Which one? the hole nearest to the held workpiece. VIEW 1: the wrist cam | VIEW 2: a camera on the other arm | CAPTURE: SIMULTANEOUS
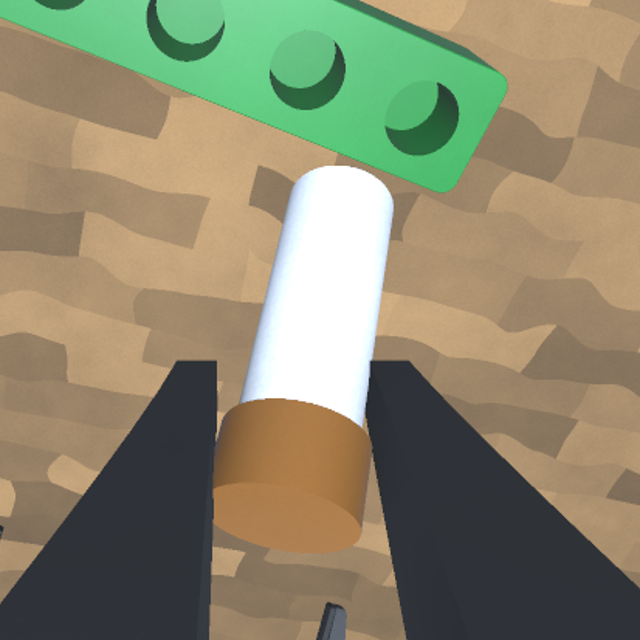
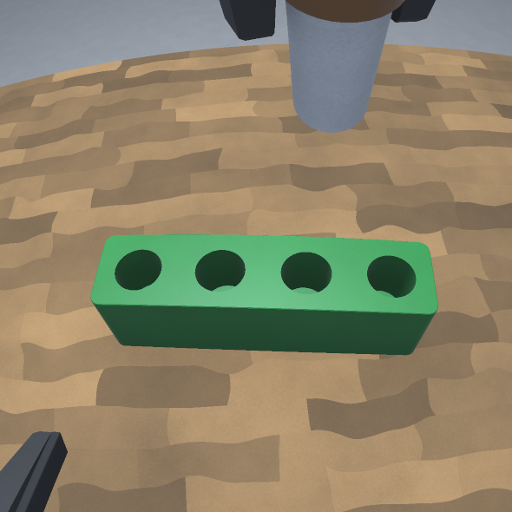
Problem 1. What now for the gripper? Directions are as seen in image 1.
Tilt the held workpiece's rear end 11.8 deg to the right and 24.8 deg toward the top of the picture, pivoting on its leading end. Move the held workpiece 6 mm toward the top of the picture. Then push it straight in.

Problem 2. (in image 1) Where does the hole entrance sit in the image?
(307, 71)

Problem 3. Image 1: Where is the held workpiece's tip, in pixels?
(341, 202)

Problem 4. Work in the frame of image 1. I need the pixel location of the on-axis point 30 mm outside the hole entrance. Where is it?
(315, 94)

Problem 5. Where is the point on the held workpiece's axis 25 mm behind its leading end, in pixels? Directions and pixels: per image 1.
(322, 302)

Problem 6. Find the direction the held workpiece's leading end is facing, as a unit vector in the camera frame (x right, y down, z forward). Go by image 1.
[0.20, -0.82, 0.53]

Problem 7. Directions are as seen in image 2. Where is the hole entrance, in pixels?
(306, 272)

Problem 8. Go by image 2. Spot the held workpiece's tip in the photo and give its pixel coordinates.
(330, 101)

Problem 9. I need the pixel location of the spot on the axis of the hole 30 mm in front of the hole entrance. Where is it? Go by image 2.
(310, 227)

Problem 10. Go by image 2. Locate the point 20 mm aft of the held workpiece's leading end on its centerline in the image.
(333, 63)

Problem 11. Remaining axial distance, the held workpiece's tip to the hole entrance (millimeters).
92 mm

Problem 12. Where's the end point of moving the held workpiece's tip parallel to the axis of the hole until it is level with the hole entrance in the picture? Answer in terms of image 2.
(312, 284)

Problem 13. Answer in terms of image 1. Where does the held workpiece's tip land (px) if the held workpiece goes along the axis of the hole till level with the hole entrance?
(307, 94)
